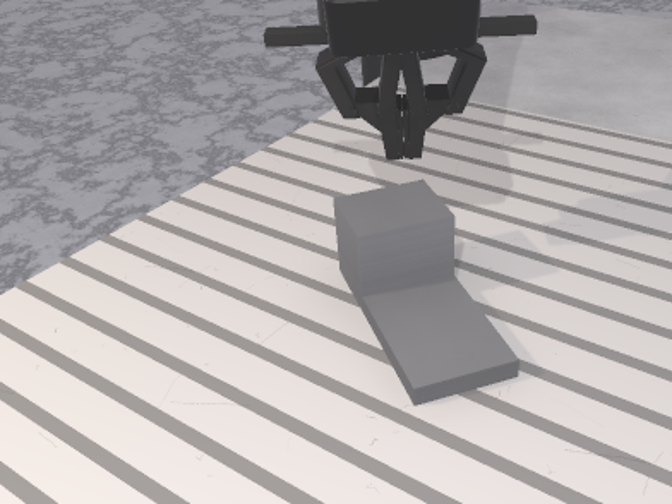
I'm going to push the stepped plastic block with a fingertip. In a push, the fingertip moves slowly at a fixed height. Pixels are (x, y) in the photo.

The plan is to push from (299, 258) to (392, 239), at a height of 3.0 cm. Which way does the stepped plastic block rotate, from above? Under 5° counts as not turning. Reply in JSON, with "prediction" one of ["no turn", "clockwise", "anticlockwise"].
{"prediction": "clockwise"}
